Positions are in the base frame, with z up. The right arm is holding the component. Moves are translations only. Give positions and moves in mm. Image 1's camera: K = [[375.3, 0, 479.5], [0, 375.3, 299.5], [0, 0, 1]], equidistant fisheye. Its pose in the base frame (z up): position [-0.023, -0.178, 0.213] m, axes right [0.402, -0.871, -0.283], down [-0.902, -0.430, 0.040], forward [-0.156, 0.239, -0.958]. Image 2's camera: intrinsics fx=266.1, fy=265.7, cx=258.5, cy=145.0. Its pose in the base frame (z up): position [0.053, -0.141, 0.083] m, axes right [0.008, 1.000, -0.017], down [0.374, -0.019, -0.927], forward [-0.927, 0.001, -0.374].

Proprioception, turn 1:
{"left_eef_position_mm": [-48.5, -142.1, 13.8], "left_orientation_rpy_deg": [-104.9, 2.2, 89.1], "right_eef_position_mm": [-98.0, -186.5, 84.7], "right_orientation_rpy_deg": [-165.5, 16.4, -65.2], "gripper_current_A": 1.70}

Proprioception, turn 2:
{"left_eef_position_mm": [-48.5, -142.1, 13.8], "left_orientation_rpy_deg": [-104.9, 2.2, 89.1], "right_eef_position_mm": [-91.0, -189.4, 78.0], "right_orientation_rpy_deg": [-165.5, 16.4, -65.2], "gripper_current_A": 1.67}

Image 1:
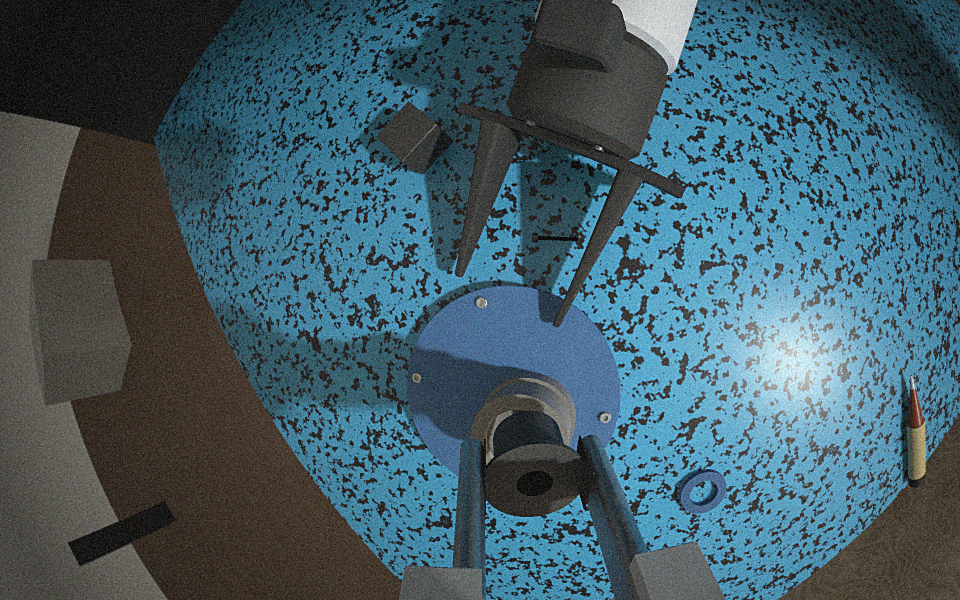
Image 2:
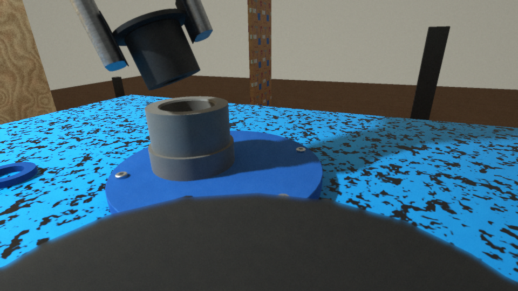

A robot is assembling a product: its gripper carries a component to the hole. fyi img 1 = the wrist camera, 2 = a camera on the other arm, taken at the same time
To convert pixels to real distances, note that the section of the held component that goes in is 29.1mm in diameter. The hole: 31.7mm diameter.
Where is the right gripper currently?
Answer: [-91.0, -189.4, 78.0]
